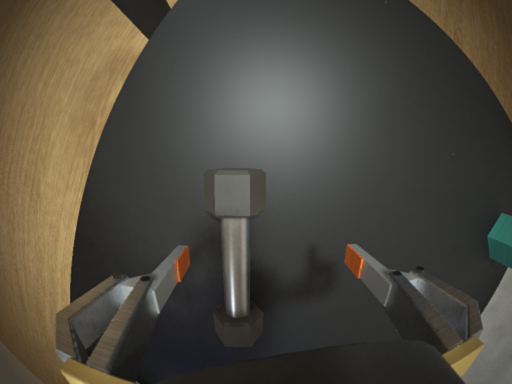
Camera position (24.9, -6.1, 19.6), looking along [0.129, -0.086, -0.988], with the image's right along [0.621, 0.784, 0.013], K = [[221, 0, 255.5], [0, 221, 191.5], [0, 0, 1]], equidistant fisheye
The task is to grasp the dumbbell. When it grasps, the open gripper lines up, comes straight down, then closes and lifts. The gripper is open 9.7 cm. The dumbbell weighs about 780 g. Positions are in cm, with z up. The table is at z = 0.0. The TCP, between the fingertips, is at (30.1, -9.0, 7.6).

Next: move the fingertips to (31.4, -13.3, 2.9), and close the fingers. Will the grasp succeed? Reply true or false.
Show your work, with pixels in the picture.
Open fingertips: (179, 269) and (290, 271)
Their height above the table: 2.9 cm
Way in: clear.
The fingers overlap it by 0.4 cm from their tips.
They meet a corner or a slope.
That's too steep for friction to hold.
Answer: false

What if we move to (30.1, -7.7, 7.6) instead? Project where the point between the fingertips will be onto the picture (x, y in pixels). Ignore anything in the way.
(287, 244)
